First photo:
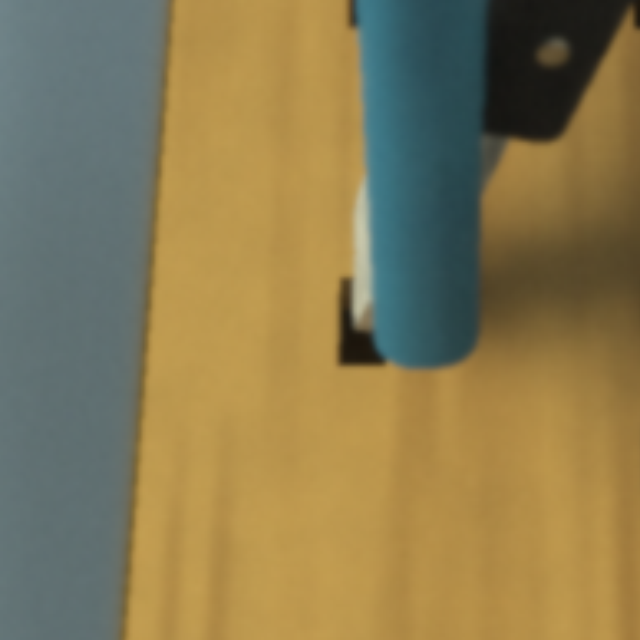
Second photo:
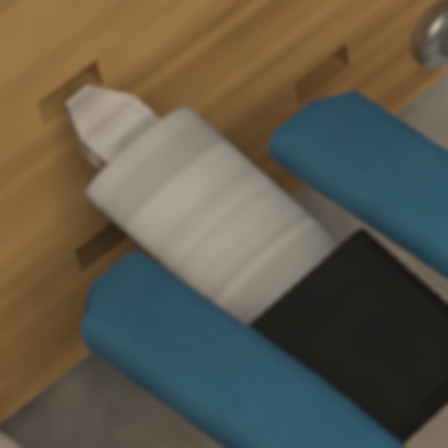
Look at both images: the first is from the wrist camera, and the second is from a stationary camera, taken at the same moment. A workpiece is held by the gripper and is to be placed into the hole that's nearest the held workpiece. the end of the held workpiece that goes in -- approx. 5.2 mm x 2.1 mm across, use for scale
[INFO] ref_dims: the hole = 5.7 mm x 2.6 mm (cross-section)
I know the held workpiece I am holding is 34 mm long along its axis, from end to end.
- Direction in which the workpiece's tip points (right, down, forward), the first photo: [-0.31, 0.47, 0.82]
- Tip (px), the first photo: (361, 313)
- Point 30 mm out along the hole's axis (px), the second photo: (368, 298)
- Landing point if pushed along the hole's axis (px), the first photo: (362, 320)

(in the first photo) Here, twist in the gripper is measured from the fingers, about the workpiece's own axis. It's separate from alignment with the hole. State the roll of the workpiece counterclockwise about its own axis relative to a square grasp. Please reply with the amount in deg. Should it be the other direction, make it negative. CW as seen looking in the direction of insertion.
0
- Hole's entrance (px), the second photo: (70, 93)
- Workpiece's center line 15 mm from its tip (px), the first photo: (449, 125)
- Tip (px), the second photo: (76, 96)

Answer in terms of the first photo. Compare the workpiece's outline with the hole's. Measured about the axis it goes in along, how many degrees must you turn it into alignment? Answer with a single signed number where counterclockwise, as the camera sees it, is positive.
-3 degrees
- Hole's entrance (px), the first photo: (362, 321)

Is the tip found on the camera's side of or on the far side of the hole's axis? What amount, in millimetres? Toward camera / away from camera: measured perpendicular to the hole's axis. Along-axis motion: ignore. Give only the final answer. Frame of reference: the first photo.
0.0 mm
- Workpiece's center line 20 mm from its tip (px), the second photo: (279, 277)

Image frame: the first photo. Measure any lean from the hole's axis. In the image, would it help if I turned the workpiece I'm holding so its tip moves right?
Yes

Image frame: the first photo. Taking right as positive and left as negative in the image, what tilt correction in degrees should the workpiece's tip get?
18°
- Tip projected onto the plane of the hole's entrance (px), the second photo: (70, 92)
